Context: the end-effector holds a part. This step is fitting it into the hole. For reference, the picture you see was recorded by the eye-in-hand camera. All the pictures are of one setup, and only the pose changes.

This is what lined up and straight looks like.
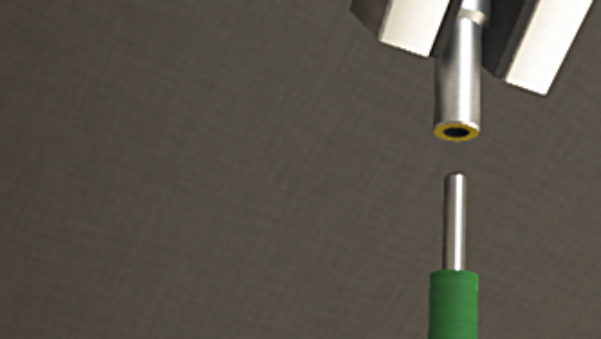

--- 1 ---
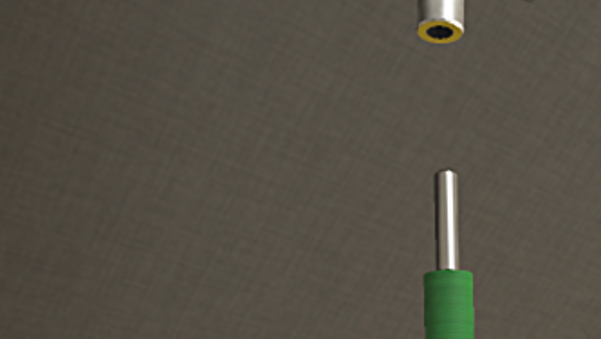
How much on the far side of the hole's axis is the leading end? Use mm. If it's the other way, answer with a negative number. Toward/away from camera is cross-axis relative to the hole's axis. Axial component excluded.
1.9
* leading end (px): (445, 171)
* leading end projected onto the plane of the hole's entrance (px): (447, 37)
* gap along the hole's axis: 24.5 mm

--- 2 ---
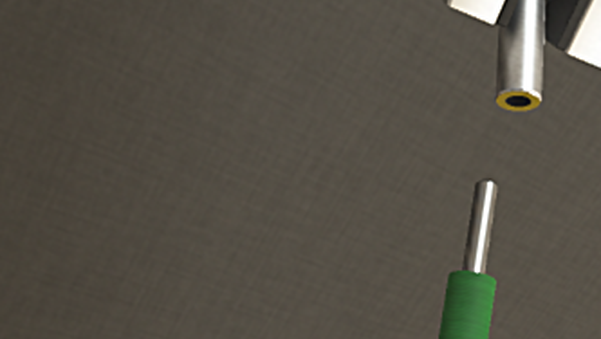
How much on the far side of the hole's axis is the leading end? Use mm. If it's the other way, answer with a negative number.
1.9
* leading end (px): (486, 182)
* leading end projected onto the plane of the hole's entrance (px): (490, 104)
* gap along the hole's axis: 14.7 mm

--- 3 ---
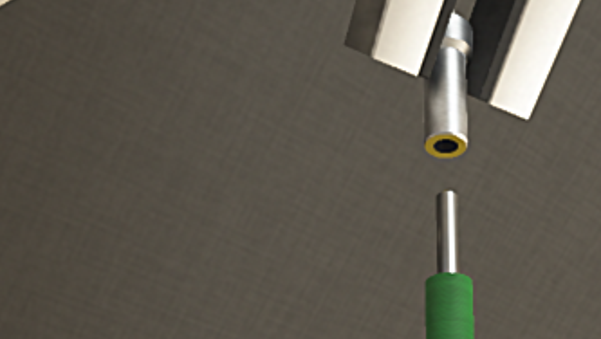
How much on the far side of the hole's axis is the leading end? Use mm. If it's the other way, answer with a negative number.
0.0
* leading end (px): (446, 194)
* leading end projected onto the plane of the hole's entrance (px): (445, 146)
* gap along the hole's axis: 10.3 mm

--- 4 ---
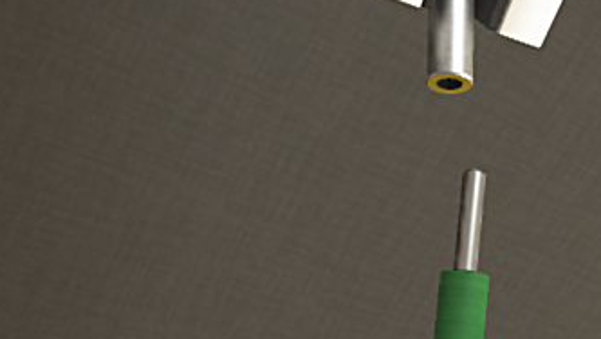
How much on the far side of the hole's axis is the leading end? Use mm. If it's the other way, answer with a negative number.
-2.6
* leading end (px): (474, 171)
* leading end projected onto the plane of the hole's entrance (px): (476, 77)
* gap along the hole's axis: 16.8 mm

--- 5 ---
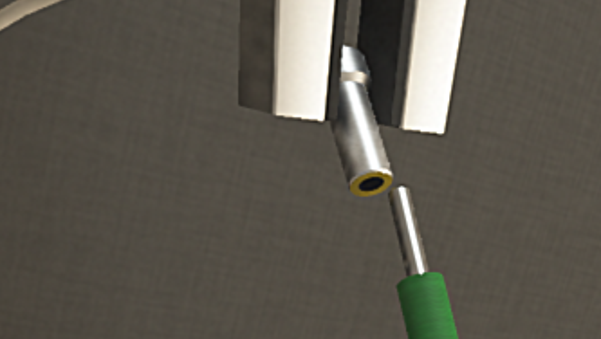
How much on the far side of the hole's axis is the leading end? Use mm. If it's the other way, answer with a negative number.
0.5
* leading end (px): (398, 189)
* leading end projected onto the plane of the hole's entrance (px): (394, 178)
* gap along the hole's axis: 2.4 mm

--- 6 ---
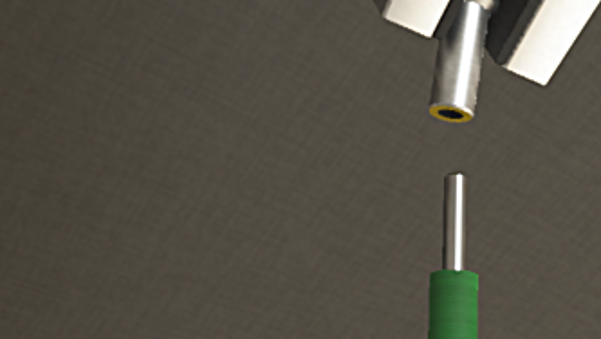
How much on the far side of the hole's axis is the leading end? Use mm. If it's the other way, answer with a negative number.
-4.4
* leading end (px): (455, 175)
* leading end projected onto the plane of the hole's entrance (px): (465, 107)
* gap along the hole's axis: 12.1 mm

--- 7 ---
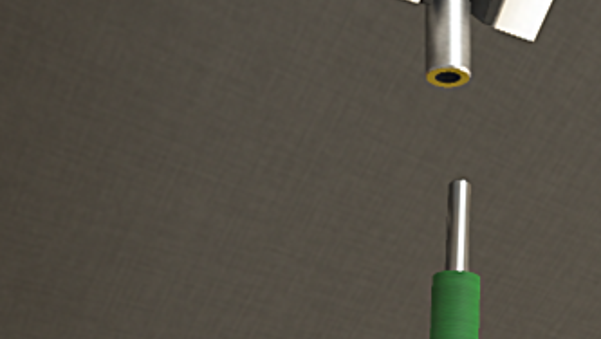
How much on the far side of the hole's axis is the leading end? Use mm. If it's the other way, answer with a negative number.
-0.6
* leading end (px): (459, 182)
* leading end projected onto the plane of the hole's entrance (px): (458, 75)
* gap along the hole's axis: 20.0 mm
